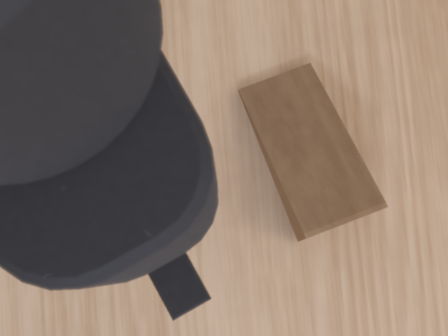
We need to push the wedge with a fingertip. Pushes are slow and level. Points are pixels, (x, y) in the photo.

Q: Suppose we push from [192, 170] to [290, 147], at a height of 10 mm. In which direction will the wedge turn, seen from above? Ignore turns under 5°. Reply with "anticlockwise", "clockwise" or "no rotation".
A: clockwise

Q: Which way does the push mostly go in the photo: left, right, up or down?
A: right
